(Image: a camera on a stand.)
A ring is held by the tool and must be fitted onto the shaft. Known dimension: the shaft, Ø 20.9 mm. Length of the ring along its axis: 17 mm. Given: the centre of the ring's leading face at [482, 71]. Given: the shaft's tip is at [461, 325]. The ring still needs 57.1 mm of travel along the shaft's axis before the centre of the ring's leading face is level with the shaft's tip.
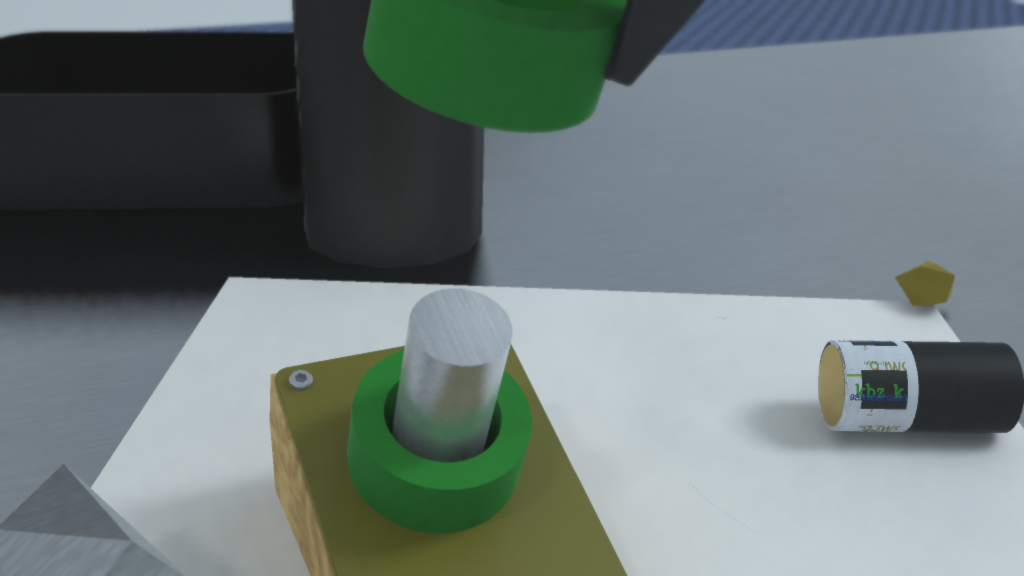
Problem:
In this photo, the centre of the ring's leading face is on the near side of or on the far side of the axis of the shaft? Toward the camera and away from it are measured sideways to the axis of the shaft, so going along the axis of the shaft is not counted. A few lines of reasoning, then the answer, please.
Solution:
Leading end at [482, 71], shaft at [461, 325]
Gap along the axis ≈ 57.1 mm
Pushed straight on, it lands at [439, 308]
Its miss has a component of 12.8 px to the far side
Scale that way ≈ 3.62 px/mm
Offset = 12.8 / 3.62 = 3.5 mm
Answer: far side
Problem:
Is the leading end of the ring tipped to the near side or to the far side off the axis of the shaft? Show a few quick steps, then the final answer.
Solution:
Leading end at [482, 71]
10 mm back along its center line: [496, 15]
If it were straight, that would be at [491, 19]
The difference has a component of 5.5 px to the far side
At about 3.31 px/mm, that's 5.5 / 3.31 = 1.7 mm
Its tail end leans asin(1.7 / 10) = 10° that way, so its leading end points to the near side
Answer: near side
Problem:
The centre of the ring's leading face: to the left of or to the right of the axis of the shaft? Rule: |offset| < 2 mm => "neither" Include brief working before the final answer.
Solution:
Leading end at [482, 71], shaft at [461, 325]
Gap along the axis ≈ 57.1 mm
Pushed straight on, it lands at [439, 308]
Its miss has a component of 24.5 px left
Scale that way ≈ 4.99 px/mm
Offset = 24.5 / 4.99 = 4.9 mm
Answer: left
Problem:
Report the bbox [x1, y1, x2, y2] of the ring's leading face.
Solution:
[363, 18, 596, 133]
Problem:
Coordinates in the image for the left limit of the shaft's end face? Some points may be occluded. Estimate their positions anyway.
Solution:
[409, 316]
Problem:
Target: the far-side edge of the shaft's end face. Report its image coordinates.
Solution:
[467, 289]
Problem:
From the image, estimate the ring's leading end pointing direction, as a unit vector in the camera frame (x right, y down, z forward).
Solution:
[-0.25, 0.79, 0.57]
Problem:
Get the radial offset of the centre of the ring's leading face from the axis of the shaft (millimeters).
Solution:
6.1
